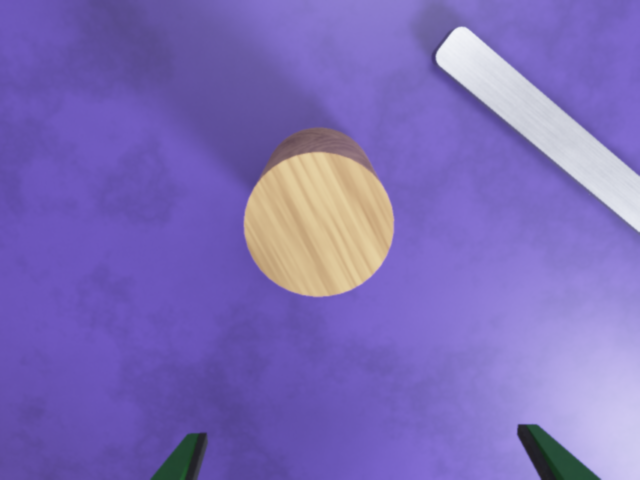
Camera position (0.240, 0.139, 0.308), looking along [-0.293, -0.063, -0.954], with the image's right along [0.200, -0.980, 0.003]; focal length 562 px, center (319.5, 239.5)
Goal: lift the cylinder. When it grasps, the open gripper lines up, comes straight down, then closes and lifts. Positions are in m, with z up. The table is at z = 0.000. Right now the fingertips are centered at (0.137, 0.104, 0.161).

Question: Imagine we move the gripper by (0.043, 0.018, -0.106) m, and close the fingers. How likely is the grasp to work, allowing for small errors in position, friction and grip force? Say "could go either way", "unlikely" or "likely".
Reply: likely

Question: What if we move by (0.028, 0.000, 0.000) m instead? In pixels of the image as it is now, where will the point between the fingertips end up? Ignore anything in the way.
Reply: (382, 355)

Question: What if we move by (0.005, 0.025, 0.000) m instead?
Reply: (284, 405)

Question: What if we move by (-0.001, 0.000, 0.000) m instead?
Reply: (361, 435)

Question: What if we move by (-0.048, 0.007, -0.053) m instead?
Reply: (310, 446)

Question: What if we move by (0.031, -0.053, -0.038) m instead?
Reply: (516, 319)

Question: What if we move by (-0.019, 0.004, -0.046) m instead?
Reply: (334, 397)

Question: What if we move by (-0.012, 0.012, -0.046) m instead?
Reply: (316, 379)
